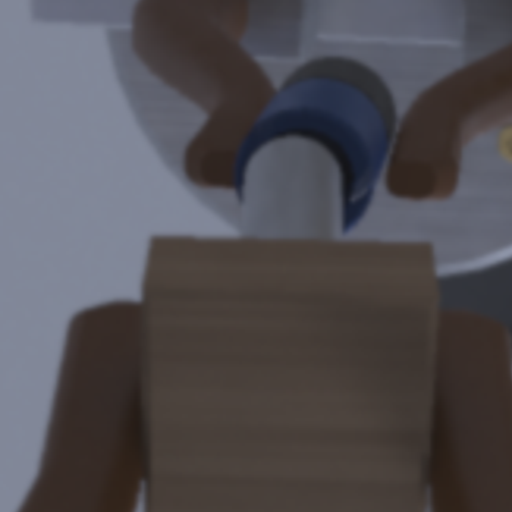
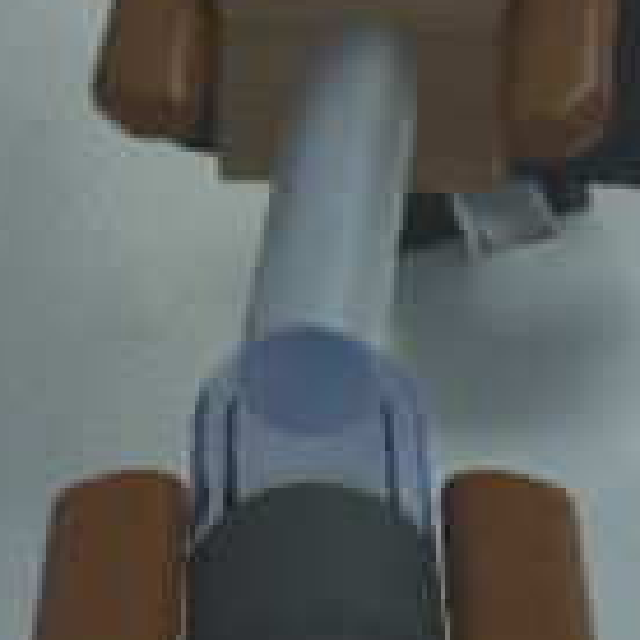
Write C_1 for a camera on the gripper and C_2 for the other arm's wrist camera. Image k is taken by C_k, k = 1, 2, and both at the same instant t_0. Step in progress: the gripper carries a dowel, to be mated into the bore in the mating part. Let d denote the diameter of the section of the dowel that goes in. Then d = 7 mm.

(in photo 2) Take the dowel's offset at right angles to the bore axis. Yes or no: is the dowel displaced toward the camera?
No
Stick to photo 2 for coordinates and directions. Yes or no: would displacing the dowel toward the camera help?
Yes
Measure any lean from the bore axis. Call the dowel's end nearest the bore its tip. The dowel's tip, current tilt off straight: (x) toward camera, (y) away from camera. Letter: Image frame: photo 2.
y
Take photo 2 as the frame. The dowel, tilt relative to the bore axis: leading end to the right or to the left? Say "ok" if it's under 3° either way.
left
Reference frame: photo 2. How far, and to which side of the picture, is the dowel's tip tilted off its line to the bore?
6.9° to the left
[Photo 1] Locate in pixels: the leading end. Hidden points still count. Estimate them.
(292, 182)
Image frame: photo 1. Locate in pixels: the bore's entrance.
(303, 178)
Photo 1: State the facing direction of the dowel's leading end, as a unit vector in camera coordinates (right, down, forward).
[0.02, -0.42, 0.91]
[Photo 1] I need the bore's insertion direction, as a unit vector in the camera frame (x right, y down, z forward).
[0.14, -0.27, 0.95]
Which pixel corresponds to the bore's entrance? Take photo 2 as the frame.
(308, 427)
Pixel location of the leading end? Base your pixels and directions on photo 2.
(306, 381)
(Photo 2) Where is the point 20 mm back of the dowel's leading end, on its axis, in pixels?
(345, 154)
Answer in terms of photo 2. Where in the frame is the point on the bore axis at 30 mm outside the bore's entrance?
(301, 152)
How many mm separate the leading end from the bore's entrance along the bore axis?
6.6 mm
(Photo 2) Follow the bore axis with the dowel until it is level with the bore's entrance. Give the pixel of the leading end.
(307, 451)
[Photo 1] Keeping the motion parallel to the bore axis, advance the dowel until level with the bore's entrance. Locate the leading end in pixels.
(303, 161)
